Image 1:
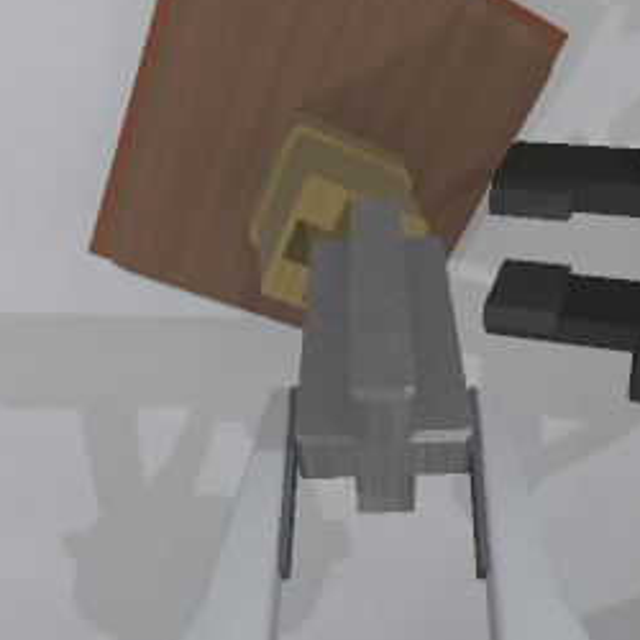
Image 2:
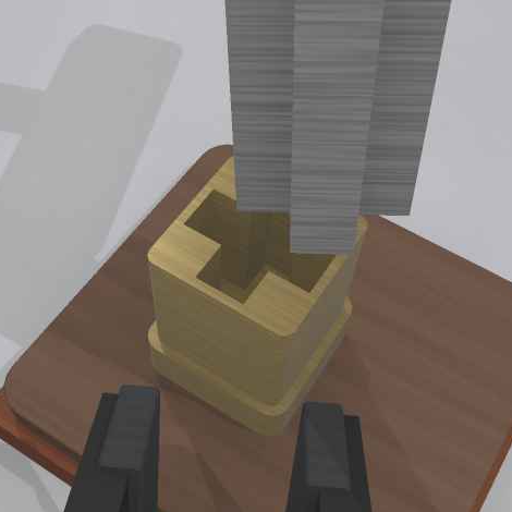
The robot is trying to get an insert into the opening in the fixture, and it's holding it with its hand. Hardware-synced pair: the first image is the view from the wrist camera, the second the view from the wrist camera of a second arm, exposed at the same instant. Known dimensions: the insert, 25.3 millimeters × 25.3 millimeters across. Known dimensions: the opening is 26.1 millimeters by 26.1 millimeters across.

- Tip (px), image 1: (376, 255)
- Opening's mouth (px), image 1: (343, 259)
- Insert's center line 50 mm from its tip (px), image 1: (383, 425)
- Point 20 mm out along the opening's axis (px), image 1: (355, 301)
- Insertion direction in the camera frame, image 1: [-0.16, -0.61, 0.77]
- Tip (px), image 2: (322, 198)
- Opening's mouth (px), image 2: (259, 239)
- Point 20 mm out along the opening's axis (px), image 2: (267, 161)
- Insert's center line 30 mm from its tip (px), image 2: (334, 11)
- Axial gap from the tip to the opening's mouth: 18 mm
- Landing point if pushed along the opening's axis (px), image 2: (308, 266)
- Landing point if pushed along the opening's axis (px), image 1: (363, 219)
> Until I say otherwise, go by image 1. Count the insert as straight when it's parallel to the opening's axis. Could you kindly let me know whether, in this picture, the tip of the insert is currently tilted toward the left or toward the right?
The tip is tilted toward the right.
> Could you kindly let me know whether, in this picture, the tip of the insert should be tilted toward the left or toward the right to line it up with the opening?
The tip should be tilted toward the left.
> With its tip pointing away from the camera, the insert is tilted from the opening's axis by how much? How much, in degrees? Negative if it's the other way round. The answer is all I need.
-3
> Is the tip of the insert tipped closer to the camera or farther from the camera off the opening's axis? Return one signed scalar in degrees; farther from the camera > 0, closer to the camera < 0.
-3
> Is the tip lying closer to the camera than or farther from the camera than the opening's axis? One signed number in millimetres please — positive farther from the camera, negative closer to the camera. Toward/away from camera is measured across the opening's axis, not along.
-7
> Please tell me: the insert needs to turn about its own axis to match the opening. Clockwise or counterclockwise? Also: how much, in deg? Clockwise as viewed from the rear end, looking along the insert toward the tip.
Clockwise, 28 deg
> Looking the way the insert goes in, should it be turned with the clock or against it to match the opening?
With it
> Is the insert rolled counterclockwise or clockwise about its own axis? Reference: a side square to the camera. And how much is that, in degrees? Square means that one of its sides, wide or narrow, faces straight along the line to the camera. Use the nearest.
0 deg
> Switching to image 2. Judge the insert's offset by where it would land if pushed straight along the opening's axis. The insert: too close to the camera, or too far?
Too close
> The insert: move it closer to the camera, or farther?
Farther
